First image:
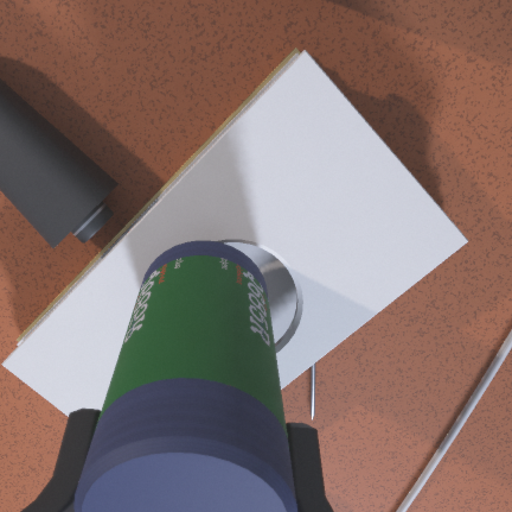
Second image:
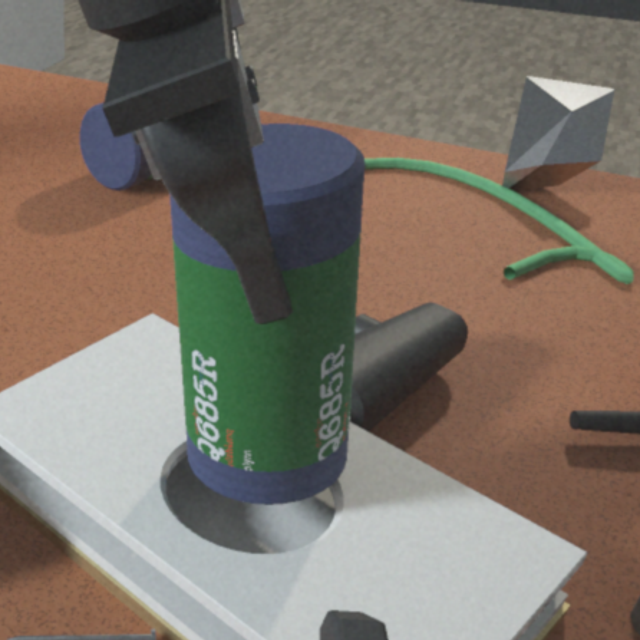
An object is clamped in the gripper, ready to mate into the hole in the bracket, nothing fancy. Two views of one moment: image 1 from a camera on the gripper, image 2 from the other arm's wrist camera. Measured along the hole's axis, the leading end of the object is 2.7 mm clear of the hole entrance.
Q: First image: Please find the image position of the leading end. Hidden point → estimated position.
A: (204,296)
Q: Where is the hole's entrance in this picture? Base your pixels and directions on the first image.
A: (232,306)
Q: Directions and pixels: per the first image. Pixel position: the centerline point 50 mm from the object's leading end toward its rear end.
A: (196,386)
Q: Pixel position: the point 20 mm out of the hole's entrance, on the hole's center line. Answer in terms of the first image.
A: (234,331)
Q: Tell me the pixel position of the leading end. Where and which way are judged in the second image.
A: (265,455)
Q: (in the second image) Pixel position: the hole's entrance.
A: (250,486)
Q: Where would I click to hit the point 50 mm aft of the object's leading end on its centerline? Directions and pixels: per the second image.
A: (265,311)
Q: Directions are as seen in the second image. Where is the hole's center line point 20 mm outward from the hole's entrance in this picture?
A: (258,432)
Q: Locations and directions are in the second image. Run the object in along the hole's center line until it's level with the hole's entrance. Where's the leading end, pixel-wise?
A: (264,462)
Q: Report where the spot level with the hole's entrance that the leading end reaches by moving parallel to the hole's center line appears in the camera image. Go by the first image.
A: (204,293)
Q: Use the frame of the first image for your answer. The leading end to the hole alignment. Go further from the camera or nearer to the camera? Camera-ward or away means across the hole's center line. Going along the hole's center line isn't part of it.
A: Further
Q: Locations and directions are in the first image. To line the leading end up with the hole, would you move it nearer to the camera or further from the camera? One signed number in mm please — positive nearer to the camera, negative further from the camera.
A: -5.4
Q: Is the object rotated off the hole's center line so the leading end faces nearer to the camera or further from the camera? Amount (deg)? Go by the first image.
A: Nearer, 7 degrees
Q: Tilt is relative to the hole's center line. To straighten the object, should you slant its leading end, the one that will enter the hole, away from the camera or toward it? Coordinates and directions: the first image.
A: away
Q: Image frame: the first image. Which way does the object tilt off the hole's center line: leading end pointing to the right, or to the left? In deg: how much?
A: Right, 1 degree
